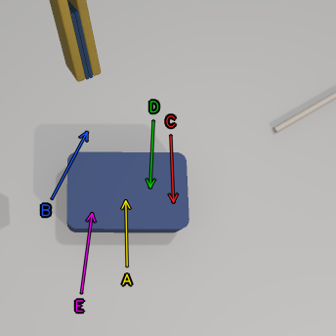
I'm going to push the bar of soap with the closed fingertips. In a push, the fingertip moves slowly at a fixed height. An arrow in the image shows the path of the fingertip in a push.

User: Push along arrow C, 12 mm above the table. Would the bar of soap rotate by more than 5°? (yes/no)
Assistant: yes
